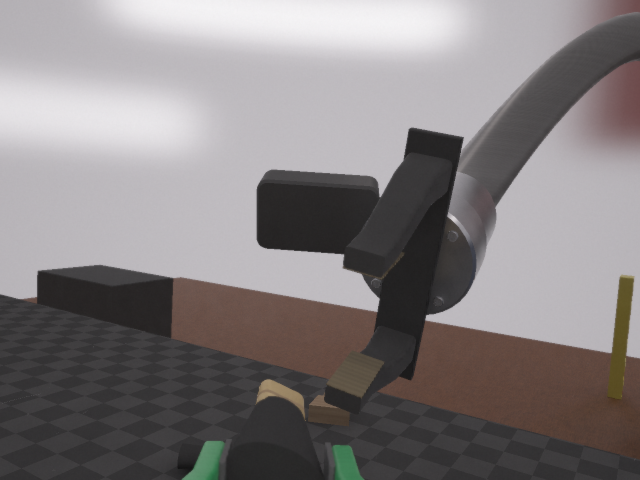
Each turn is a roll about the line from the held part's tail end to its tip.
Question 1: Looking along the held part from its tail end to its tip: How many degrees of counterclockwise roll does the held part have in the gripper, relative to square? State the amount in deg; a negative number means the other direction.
-24

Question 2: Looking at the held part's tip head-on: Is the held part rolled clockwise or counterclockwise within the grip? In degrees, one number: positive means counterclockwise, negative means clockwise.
24

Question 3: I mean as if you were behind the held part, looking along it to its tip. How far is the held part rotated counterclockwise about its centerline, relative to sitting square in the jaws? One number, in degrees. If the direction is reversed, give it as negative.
-24
